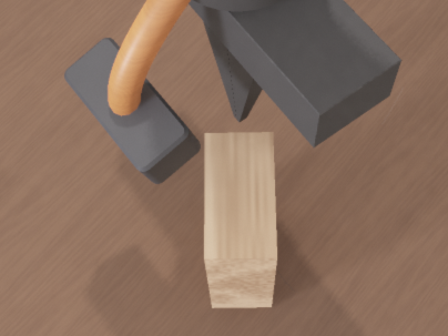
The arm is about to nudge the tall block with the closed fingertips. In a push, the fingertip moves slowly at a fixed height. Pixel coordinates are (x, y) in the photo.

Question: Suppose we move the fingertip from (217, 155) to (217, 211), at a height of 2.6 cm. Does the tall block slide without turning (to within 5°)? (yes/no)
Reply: no
